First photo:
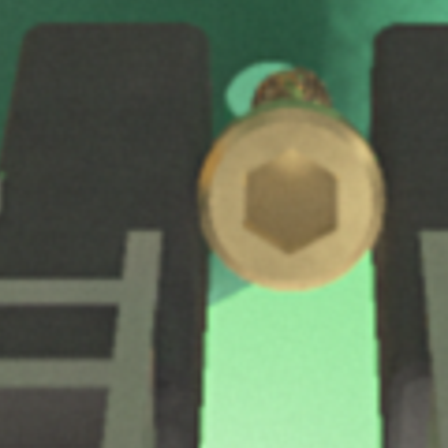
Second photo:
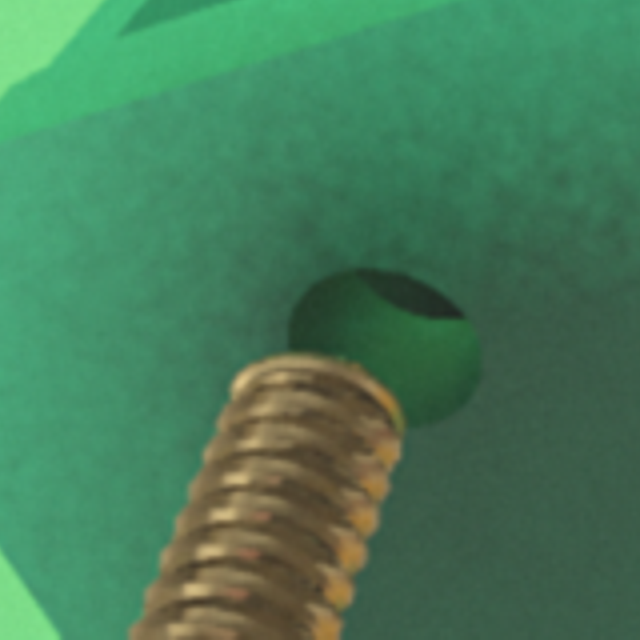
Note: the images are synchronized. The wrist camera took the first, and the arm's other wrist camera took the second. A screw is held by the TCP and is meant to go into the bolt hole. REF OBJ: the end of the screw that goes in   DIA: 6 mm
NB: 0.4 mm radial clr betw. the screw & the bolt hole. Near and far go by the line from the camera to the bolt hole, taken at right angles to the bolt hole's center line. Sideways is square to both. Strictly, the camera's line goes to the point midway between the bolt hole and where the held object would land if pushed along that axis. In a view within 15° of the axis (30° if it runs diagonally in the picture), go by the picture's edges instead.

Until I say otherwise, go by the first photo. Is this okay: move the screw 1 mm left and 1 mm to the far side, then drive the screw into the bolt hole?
Not yet. Swing the screw's tail end 11° to the far side, pivoting on its tip. Then make that move, and slide it straight in.
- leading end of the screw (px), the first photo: (291, 107)
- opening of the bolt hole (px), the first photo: (271, 107)
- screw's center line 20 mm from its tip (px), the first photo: (291, 143)
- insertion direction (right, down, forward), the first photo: [-0.03, -0.28, 0.96]
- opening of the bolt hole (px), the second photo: (384, 349)
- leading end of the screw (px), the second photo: (322, 403)
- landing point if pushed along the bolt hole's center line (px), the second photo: (344, 358)
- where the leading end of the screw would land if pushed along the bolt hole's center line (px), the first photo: (290, 99)
